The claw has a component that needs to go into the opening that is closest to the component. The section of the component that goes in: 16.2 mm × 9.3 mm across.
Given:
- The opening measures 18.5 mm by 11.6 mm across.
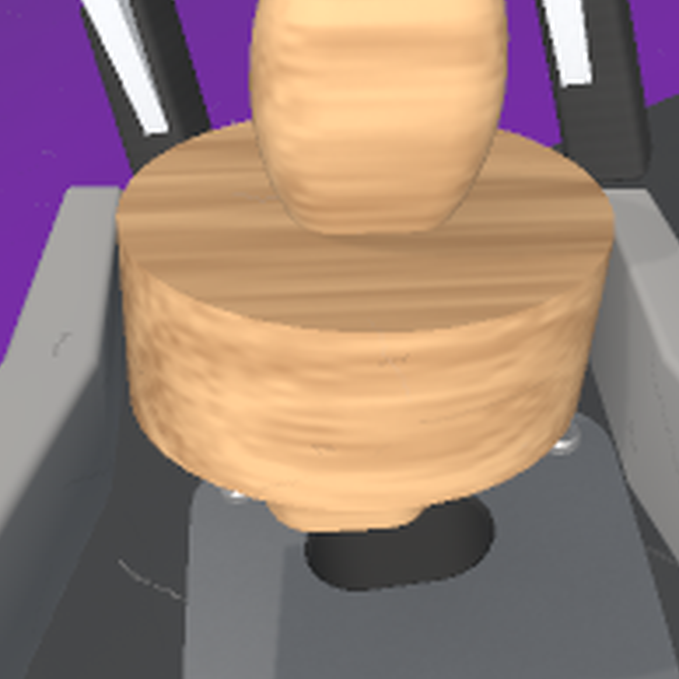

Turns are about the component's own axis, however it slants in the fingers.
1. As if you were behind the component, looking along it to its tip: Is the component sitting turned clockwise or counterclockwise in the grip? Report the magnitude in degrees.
Counterclockwise, 4 deg
